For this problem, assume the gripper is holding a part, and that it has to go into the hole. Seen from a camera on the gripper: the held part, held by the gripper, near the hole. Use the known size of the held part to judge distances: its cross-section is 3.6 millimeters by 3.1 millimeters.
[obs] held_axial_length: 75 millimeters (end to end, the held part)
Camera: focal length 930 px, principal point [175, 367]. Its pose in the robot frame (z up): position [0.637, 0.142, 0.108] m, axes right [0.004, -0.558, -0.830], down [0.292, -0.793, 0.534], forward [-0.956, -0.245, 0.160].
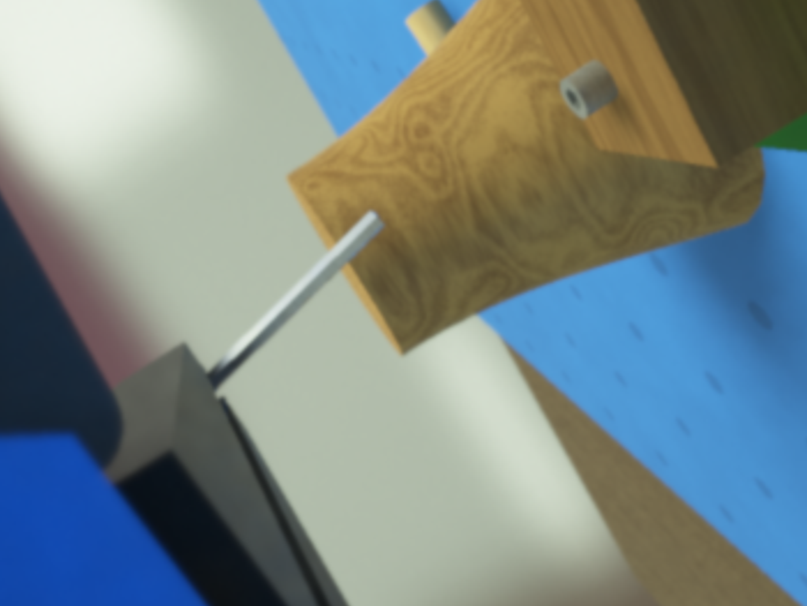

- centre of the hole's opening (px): [573, 99]
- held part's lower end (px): [378, 217]
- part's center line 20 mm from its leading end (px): [294, 300]
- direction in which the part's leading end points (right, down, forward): [0.69, -0.69, -0.22]
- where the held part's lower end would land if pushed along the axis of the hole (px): [559, 100]
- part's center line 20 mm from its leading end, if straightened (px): [279, 281]
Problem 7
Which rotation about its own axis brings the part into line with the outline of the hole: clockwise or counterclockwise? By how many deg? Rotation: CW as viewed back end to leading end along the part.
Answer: Can't tell exactly from this view: probably between 3° clockwise and 48° counterclockwise. A closer look or another angle would help.
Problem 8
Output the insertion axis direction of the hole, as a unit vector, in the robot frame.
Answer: [0.00, 0.00, -1.00]
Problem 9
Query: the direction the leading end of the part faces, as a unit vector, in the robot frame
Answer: [0.01, 0.22, -0.98]
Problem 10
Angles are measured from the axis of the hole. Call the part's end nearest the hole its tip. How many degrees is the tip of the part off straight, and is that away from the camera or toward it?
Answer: 3°, toward the camera
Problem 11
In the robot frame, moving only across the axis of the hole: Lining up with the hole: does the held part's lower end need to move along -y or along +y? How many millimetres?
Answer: 0 mm
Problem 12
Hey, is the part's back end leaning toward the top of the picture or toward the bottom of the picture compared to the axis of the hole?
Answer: down
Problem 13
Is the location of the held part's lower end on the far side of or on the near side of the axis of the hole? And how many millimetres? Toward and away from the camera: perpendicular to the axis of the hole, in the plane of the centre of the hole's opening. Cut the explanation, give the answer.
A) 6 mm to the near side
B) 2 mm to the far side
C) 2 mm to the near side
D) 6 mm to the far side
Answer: D
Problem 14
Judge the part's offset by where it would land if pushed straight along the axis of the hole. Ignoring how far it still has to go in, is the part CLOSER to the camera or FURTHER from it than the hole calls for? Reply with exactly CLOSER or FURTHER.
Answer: FURTHER
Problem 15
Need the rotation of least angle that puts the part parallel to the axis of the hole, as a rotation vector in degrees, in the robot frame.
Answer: [-13, 0, 0]
